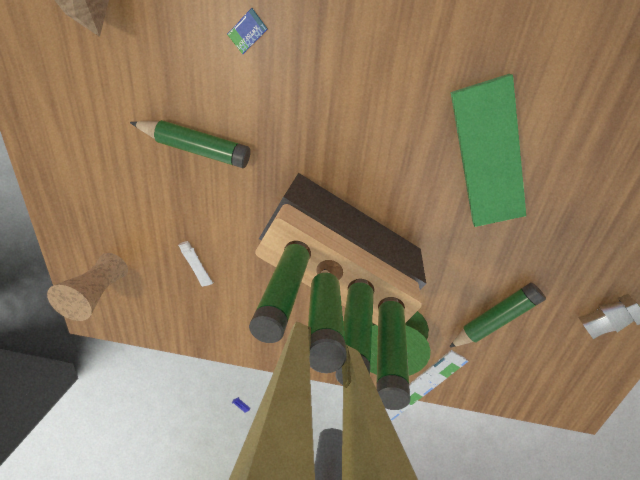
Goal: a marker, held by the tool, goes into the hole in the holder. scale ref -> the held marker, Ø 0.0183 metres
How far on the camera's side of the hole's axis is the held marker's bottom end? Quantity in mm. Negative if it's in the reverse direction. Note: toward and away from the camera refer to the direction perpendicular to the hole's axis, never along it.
0
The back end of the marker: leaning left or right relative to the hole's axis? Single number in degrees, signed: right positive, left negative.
+6
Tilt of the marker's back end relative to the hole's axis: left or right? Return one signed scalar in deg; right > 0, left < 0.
+6
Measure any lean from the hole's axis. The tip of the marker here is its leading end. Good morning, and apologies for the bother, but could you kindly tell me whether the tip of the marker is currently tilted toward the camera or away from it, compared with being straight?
Away
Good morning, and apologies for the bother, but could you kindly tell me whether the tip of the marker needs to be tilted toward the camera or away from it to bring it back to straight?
Toward
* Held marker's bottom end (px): (325, 270)
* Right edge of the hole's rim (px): (342, 274)
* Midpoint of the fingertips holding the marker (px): (326, 338)
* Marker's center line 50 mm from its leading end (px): (325, 304)
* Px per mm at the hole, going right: 1.4
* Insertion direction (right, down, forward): [0.15, -0.49, 0.86]
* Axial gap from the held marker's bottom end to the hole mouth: 0 mm
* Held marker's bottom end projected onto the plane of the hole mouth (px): (325, 269)
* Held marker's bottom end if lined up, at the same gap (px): (329, 271)
